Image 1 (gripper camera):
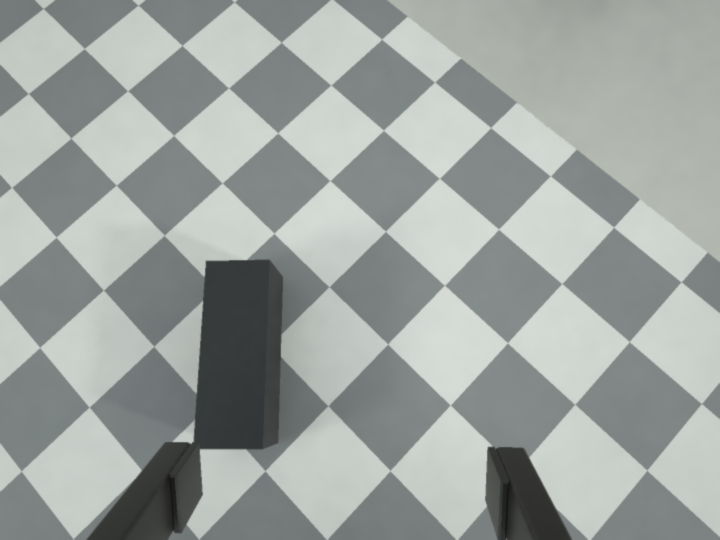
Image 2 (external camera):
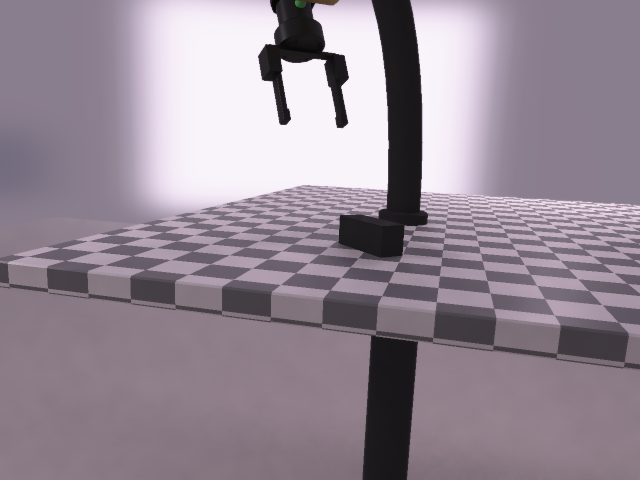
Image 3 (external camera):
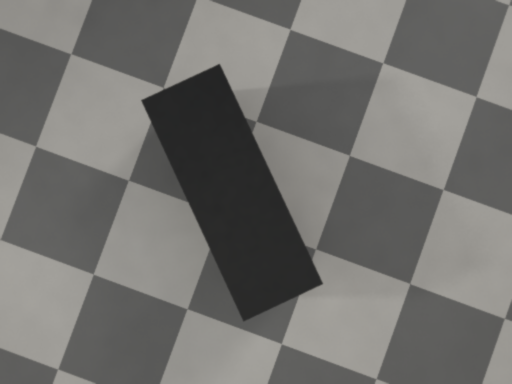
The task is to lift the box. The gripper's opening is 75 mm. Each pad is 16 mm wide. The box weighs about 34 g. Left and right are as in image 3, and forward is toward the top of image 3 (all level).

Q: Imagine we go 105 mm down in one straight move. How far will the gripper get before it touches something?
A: All the way
